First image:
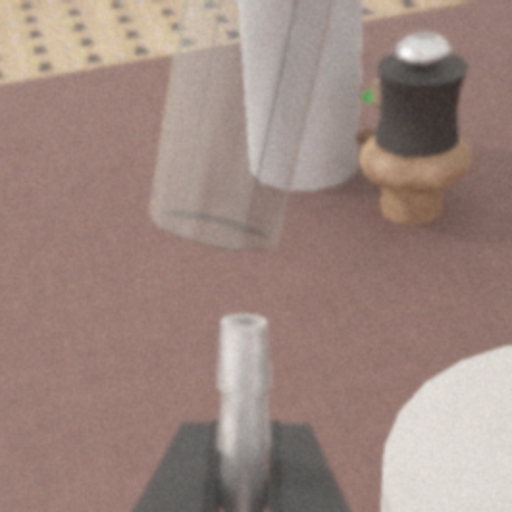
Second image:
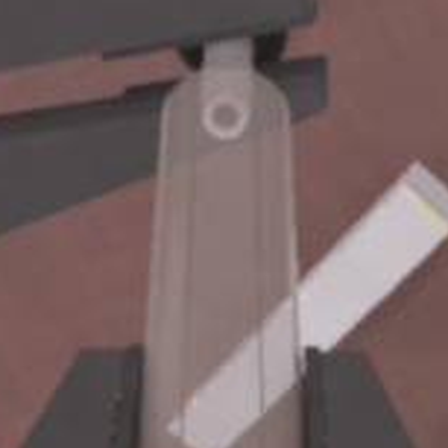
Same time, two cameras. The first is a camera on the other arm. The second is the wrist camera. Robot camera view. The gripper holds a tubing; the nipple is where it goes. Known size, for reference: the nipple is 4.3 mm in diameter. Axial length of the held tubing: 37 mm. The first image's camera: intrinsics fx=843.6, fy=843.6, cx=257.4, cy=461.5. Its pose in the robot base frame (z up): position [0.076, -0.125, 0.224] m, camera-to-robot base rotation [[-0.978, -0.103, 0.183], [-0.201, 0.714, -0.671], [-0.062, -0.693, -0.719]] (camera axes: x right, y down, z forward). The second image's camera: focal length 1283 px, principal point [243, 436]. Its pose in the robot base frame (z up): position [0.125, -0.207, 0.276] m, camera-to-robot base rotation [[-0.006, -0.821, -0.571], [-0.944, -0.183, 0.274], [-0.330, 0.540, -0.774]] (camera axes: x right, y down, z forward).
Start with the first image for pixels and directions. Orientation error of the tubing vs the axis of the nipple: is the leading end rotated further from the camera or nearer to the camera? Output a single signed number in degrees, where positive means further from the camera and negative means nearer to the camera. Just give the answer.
+2

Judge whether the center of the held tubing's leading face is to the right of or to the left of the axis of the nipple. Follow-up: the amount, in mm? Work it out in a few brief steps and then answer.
Leading end at [213, 230], nipple at [244, 321]
Gap along the axis ≈ 6.4 mm
Pushed straight on, it lands at [214, 318]
Its miss has a component of 29.2 px to the left
Scale that way ≈ 13.56 px/mm
Offset = 29.2 / 13.56 = 2.2 mm
Answer: Left, 2.2 mm

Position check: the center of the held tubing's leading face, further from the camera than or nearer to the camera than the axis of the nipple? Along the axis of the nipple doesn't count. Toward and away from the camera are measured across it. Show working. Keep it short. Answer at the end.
The first image: leading end at [213, 230], nipple at [244, 321]
The second image: leading end at [226, 120], nipple at [225, 117]
Let g be the gap along the axis, d the offset away from the first image's camera, and s the offset to the right in the first image
s ≈ -2.2 mm
In the first image it looks 6.3 mm out along the axis: 0.95 g + 0.32 d + 0.01 s = 6.3
In the second image it looks 0.1 mm across the axis (right is positive): 0.95 d + 0.31 s = 0.1
Solving: g = 6.4 mm, d = 0.8 mm
Answer: Further
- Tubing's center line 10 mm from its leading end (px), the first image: [243, 79]
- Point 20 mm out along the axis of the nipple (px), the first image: [244, 13]
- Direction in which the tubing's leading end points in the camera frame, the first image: [-0.22, 0.85, 0.49]
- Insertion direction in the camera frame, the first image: [-0.01, 0.88, 0.47]
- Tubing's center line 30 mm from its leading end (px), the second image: [221, 425]
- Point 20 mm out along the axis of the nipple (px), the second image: [218, 233]
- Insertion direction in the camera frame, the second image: [0.01, -0.57, 0.82]
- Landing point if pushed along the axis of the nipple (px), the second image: [227, 88]
